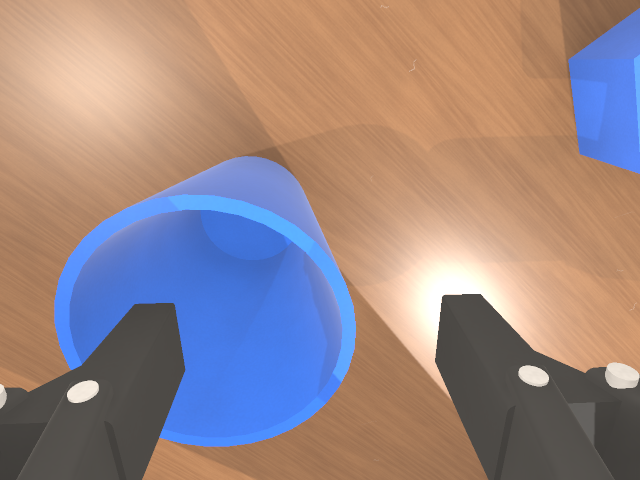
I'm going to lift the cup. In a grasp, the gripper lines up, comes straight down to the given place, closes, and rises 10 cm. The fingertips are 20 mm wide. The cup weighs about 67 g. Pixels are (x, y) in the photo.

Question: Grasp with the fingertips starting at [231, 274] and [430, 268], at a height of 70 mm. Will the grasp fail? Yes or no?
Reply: No
